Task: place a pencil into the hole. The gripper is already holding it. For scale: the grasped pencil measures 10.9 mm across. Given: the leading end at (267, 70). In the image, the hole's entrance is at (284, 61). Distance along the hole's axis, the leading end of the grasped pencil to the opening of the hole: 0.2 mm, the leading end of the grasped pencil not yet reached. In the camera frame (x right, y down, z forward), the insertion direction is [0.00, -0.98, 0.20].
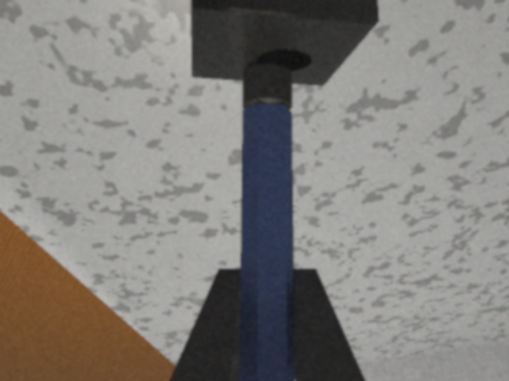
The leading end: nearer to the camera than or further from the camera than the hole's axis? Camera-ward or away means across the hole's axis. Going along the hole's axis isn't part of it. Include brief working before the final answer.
Leading end at (267, 70), hole at (284, 61)
Gap along the axis ≈ 0.2 mm
Pushed straight in, it lands at (267, 69)
Its miss has a component of 8.2 px further from the camera
Scale that way ≈ 1.9 px/mm
Offset = 8.2 / 1.9 = 4.3 mm
Answer: further
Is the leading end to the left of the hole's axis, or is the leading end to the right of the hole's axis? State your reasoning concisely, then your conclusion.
Leading end at (267, 70), hole at (284, 61)
Gap along the axis ≈ 0.2 mm
Pushed straight in, it lands at (267, 69)
Its miss has a component of 16.7 px to the left
Scale that way ≈ 4.67 px/mm
Offset = 16.7 / 4.67 = 3.6 mm
Answer: left
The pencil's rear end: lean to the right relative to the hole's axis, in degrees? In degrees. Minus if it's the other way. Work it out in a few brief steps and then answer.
Leading end at (267, 70)
50 mm back along its center line: (267, 310)
If it were straight, that would be at (267, 310)
The difference has a component of 0.0 px to the right
At about 5.11 px/mm, that's 0.0 / 5.11 = 0.0 mm
Its rear end leans asin(0.0 / 50) = 0° that way
Answer: 0
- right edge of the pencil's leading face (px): (287, 70)
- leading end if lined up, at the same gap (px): (284, 62)
